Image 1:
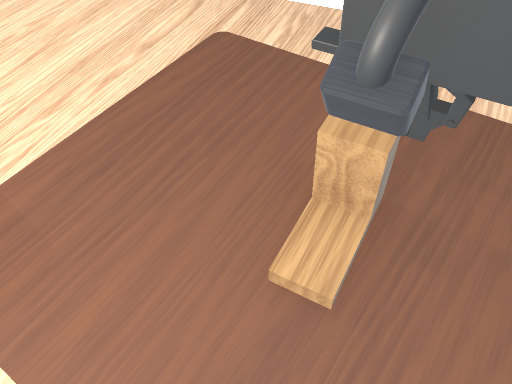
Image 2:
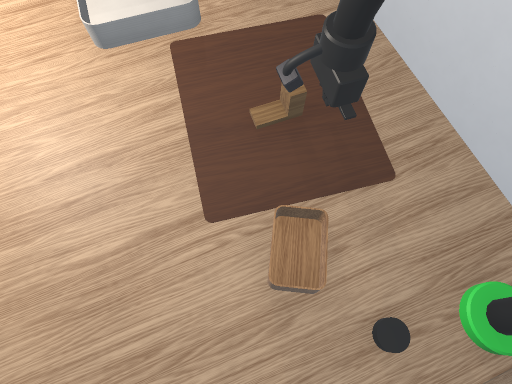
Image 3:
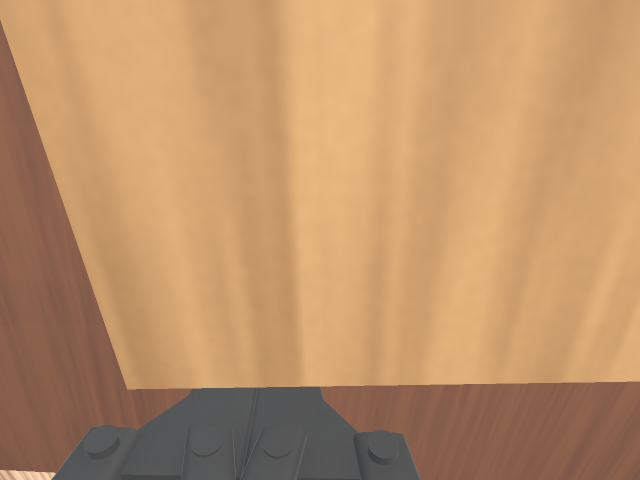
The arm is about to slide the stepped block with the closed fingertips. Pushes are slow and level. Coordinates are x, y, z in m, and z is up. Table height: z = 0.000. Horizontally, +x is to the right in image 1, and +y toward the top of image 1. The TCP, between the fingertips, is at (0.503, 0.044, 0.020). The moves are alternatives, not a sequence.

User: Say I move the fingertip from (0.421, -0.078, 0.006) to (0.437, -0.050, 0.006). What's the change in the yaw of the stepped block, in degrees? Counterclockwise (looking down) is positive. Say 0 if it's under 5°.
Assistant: 0

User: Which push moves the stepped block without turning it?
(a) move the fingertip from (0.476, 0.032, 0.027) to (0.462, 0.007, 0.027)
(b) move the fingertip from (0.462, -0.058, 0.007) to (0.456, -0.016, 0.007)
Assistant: (a)

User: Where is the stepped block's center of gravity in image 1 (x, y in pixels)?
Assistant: (345, 188)

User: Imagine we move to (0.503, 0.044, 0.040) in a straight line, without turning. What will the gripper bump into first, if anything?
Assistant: Nothing
